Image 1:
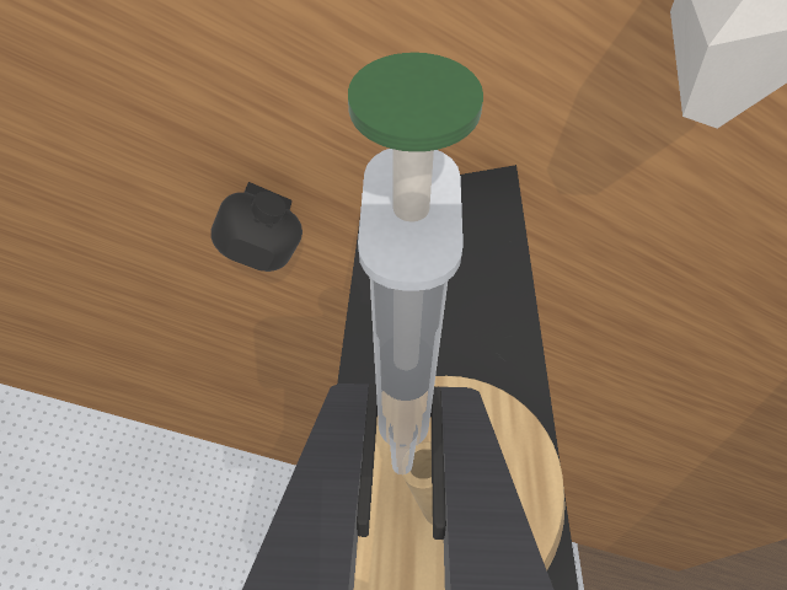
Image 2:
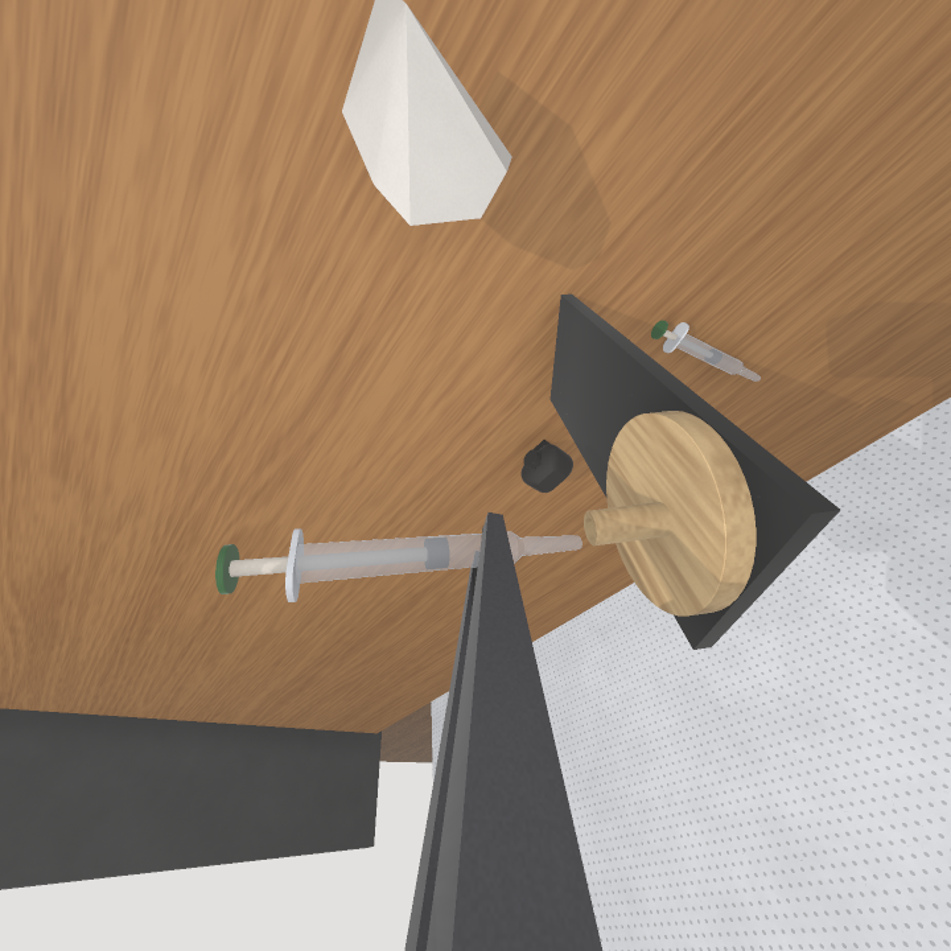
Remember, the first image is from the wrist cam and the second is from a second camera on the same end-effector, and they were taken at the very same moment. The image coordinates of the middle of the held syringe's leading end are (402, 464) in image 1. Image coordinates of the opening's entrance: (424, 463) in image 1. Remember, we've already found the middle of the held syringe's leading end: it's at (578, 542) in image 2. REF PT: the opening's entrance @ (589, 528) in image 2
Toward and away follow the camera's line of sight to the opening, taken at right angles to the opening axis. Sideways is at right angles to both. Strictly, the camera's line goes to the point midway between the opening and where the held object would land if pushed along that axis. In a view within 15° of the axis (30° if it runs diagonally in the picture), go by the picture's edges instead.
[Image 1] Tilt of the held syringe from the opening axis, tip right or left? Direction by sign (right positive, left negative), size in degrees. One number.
-10

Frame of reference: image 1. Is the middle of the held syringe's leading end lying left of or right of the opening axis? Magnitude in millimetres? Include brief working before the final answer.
Tip at (402, 464), opening at (424, 463)
Gap along the axis ≈ 4.1 mm
Pushed straight in, it lands at (406, 472)
Its miss has a component of 20.1 px left
Scale that way ≈ 4.19 px/mm
Offset = 20.1 / 4.19 = 4.8 mm
=> left, 4.8 mm

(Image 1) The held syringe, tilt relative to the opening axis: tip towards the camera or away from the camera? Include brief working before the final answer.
Tip at (402, 464)
50 mm back along its center line: (405, 365)
If it were straight, that would be at (334, 336)
The difference has a component of 50.7 px towards the camera
At about 4.55 px/mm, that's 50.7 / 4.55 = 11.1 mm
Its tail end leans asin(11.1 / 50) = 13° that way, so its tip points away from the camera
=> away

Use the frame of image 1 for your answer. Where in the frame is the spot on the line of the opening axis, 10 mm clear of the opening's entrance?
(415, 444)

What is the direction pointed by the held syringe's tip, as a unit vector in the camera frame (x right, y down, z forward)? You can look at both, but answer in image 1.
[0.00, 0.56, 0.83]

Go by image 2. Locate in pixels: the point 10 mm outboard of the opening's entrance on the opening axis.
(561, 532)

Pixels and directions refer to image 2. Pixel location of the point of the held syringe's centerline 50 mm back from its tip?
(434, 553)

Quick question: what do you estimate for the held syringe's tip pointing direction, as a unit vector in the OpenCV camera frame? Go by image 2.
[0.95, -0.01, 0.32]

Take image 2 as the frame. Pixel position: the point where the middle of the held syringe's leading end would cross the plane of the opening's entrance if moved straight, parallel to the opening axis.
(589, 540)
